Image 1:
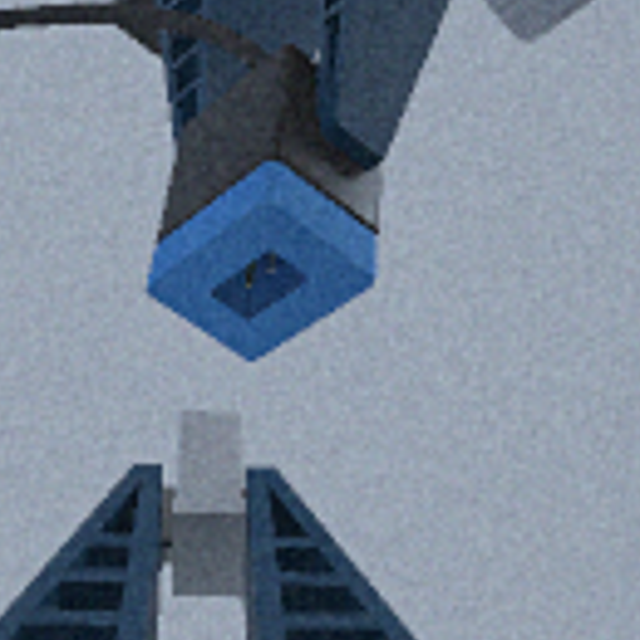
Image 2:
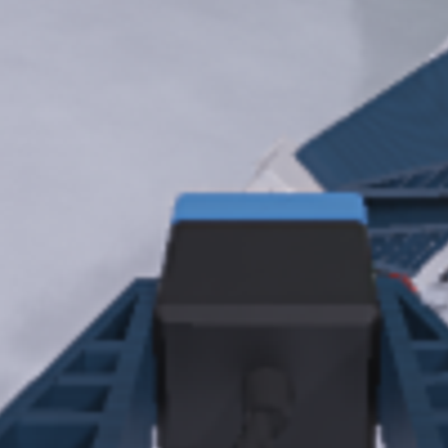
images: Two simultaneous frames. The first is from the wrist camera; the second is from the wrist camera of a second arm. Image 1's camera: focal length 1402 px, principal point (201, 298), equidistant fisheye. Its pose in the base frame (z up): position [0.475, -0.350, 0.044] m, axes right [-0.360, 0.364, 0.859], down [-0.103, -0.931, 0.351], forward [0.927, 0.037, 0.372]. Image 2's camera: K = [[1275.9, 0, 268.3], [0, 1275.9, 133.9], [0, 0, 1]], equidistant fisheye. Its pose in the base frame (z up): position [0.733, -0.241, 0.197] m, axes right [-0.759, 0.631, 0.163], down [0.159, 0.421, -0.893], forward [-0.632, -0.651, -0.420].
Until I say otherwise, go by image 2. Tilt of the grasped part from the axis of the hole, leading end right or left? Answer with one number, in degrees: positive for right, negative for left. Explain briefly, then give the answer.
Leading end at (280, 209)
10 mm back along its center line: (292, 186)
If it were straight, that would be at (280, 185)
The difference has a component of 12.2 px right
At about 6.38 px/mm, that's 12.2 / 6.38 = 1.9 mm
Its tail end leans asin(1.9 / 10) = 11° that way, so its leading end points left
So: -11

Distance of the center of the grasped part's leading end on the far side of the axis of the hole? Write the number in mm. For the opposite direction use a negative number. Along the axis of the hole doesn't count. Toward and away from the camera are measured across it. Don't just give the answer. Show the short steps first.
Image 2: leading end at (280, 209), hole at (269, 262)
Image 1: leading end at (210, 447), hole at (258, 286)
Let g be the gap along the axis, d the offset away from image 2's camera, and s the offset to the right in image 2
s ≈ 1.5 mm
In image 2 it looks 7.9 mm out along the axis: 0.42 g - 0.91 d + 0.01 s = 7.9
In image 1 it looks 18.3 mm out along the axis: 0.73 g - 0.41 d - 0.55 s = 18.3
Solving: g = 28.8 mm, d = 4.6 mm
So: 4.6

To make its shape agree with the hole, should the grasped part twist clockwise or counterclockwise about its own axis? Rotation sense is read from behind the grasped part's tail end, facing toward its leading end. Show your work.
Across its leading end, its midline runs from (252, 184) to (308, 234)
Matched to the hole, that would run from (243, 206) to (318, 212)
So it's rolled about 41° counterclockwise
So: Clockwise

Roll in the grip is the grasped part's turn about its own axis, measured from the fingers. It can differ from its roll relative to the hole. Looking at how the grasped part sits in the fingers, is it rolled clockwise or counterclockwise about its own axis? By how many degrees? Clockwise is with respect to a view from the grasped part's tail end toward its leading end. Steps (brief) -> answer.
Across its leading end, its midline runs from (252, 184) to (308, 234)
Square in the fingers, that would run from (252, 184) to (308, 234)
So it's rolled about 0°
So: 0 deg
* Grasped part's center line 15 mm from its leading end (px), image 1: (208, 550)
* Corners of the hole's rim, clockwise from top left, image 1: (207, 293), (269, 249), (311, 279), (248, 321)
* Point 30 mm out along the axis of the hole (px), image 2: (270, 178)
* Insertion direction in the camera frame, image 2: [-0.01, 0.32, -0.95]
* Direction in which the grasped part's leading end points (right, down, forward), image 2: [-0.20, 0.30, -0.93]
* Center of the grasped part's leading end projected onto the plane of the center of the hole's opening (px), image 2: (280, 293)
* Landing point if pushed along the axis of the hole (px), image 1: (239, 261)
